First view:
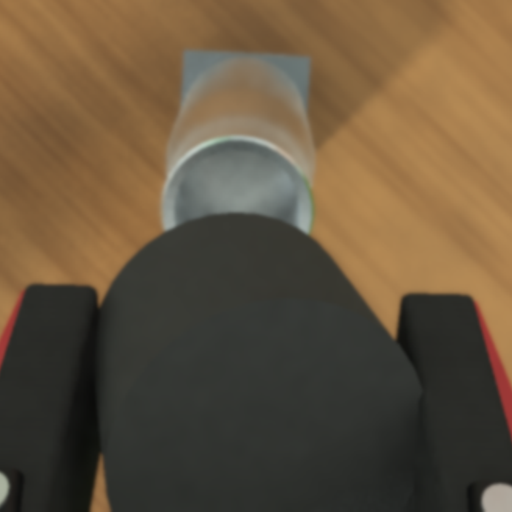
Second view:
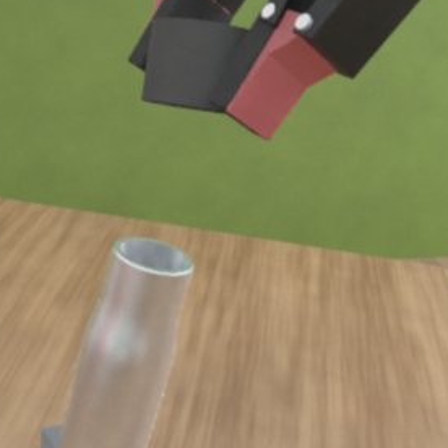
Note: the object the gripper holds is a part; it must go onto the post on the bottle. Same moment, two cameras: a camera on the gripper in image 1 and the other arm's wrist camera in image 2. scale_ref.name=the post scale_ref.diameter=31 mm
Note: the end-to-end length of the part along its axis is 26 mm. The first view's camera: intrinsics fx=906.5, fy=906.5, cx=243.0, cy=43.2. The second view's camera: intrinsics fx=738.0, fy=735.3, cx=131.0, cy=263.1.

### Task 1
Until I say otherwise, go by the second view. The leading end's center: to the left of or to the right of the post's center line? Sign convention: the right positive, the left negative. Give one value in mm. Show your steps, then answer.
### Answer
Leading end at [194, 108], post at [154, 254]
Gap along the axis ≈ 55.8 mm
Pushed straight on, it lands at [154, 254]
Its miss has a component of 0.6 px to the right
Scale that way ≈ 2.7 px/mm
Offset = 0.6 / 2.7 = 0.2 mm
=> 0.2

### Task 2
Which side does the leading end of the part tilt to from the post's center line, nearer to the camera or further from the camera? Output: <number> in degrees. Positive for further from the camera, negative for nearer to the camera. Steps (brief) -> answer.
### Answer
If it were straight, the part would be seen about 79° from end-on
It's seen about 91° from end-on
Its back end leans 91 - 79 = 12° further from the camera, so its leading end points nearer to the camera
=> -12

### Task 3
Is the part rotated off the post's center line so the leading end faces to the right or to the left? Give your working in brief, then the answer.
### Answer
Leading end at [194, 108]
20 mm back along its center line: [204, 48]
If it were straight, that would be at [210, 49]
The difference has a component of 6.4 px to the left
At about 3.01 px/mm, that's 6.4 / 3.01 = 2.1 mm
Its back end leans asin(2.1 / 20) = 6° that way, so its leading end points to the right
=> right

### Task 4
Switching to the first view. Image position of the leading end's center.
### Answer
[226, 337]

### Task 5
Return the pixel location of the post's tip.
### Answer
[237, 212]

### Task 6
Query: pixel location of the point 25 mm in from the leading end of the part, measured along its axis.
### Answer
[269, 446]

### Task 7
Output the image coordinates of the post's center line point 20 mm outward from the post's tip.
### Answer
[234, 247]

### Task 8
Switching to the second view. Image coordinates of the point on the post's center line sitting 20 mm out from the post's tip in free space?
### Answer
[167, 204]

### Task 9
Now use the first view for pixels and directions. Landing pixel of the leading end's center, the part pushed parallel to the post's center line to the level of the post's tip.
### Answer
[235, 212]

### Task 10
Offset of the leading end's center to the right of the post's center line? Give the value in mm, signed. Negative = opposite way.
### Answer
-0.3
